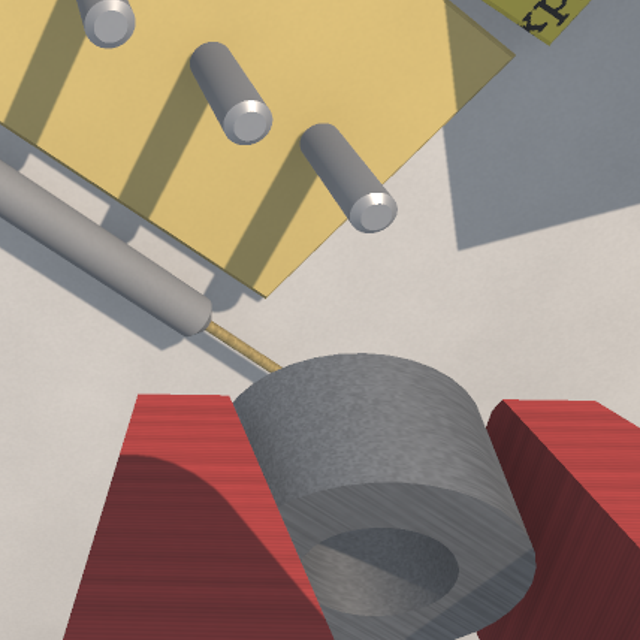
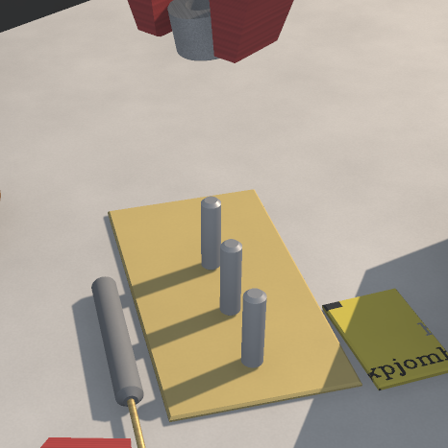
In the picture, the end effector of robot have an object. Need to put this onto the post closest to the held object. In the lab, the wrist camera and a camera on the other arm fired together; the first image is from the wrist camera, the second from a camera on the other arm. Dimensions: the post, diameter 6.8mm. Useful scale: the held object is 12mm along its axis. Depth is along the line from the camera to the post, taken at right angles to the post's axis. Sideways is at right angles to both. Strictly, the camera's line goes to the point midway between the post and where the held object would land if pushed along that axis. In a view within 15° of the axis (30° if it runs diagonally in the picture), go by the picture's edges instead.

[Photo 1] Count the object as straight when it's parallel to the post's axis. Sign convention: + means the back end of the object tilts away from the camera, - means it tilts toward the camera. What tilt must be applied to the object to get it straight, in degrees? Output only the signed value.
-4

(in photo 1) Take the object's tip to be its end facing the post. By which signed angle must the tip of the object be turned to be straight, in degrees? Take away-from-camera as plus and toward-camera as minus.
+4°

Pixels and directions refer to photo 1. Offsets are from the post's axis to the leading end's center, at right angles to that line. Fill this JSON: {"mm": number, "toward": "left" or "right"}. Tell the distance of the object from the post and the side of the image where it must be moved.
{"mm": 6.3, "toward": "right"}

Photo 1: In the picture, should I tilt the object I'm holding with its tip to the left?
Yes

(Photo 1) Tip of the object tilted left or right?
Right

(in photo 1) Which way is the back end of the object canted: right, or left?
It's canted left.
